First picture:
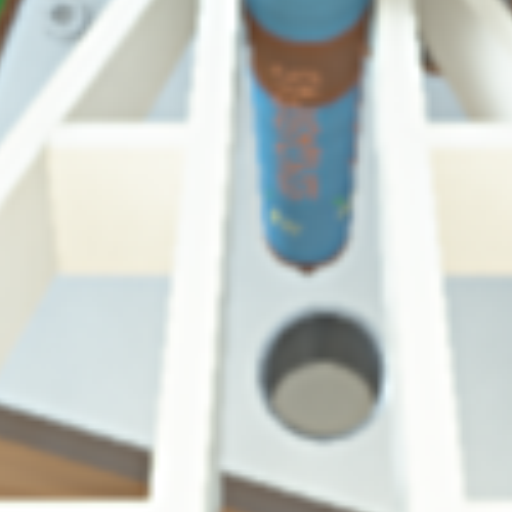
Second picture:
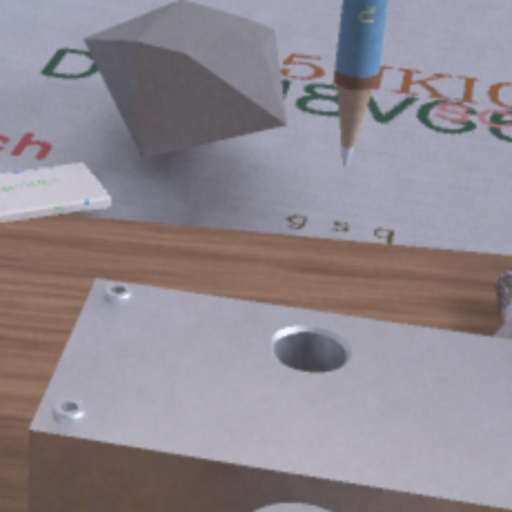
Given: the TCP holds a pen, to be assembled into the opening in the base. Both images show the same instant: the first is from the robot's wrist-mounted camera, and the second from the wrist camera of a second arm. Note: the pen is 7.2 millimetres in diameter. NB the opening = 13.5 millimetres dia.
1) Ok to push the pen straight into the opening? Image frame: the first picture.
Yes. It's lined up and straight, so push it straight in.
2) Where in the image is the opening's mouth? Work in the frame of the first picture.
[324, 371]
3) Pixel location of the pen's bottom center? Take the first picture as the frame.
[307, 273]
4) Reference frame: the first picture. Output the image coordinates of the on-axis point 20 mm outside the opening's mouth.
[326, 334]
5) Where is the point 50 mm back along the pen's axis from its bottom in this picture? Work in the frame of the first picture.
[307, 90]
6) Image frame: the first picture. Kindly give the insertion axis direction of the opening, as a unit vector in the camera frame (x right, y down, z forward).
[0.00, 0.37, 0.93]
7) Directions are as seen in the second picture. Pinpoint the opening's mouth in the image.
[310, 348]
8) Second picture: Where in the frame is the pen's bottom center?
[345, 166]
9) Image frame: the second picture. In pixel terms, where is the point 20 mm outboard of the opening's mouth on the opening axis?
[321, 254]
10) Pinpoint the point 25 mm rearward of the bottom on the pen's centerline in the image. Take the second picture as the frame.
[361, 29]
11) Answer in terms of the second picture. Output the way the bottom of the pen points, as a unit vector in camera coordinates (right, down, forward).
[-0.04, 0.88, 0.47]
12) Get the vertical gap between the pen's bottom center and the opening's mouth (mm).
38 mm
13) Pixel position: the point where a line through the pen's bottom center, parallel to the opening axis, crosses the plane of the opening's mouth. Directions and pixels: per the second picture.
[321, 354]
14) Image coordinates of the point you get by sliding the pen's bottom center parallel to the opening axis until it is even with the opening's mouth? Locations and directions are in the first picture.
[307, 356]
